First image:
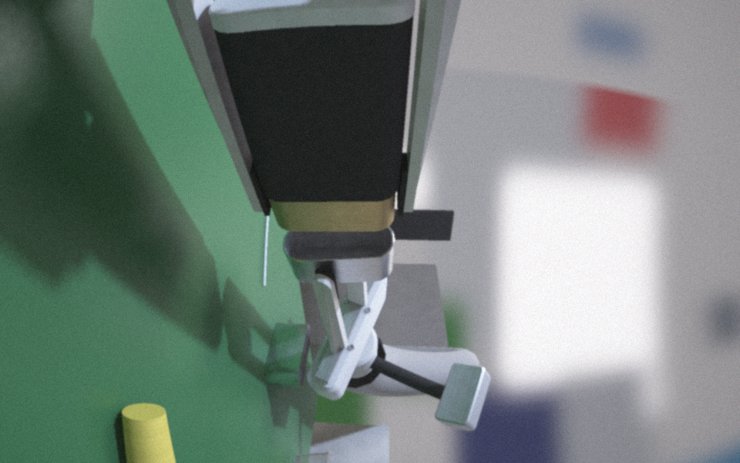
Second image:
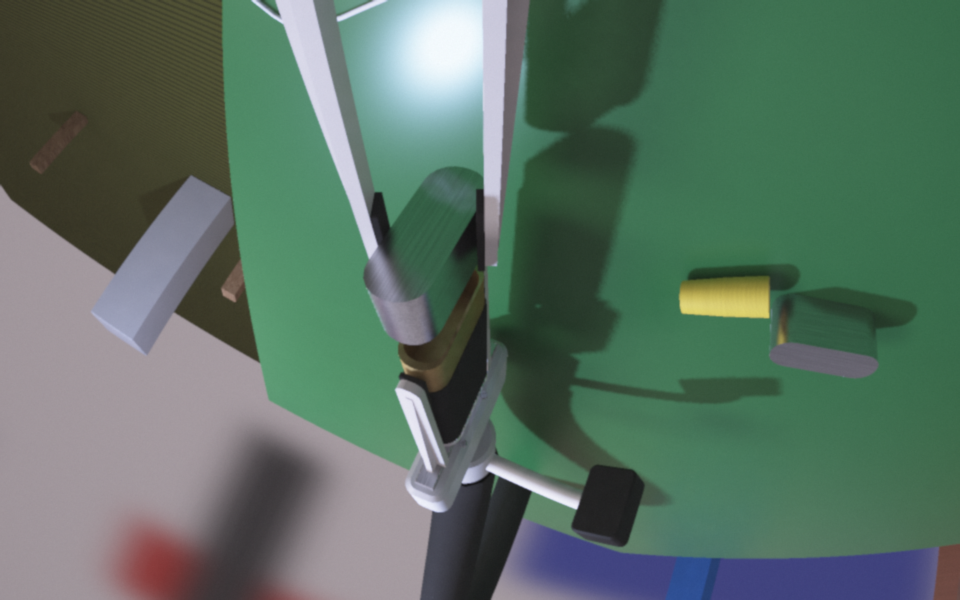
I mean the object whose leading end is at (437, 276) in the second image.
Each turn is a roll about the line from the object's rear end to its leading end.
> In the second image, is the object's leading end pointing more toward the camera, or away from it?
Away
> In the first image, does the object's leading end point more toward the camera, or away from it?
Toward
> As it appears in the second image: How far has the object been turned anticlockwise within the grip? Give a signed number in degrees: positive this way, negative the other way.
-25
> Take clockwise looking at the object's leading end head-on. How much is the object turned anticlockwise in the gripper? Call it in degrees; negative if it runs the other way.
25
